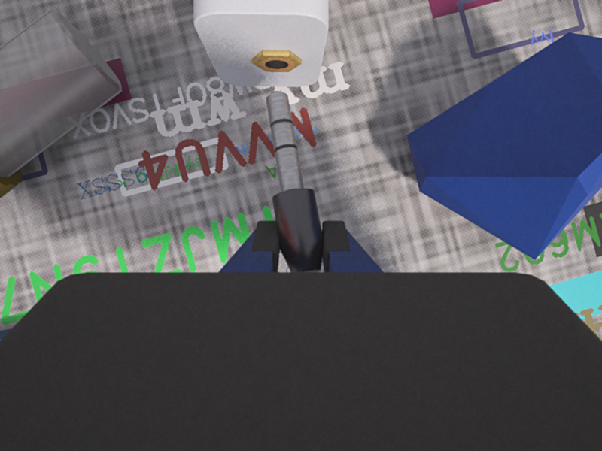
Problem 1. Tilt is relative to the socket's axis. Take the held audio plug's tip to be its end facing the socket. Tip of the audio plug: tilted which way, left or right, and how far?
9° to the left
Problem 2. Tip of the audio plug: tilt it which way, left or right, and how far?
9° to the right
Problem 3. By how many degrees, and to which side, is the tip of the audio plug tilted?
9° to the left
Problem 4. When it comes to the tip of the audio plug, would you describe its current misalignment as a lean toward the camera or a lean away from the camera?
Away
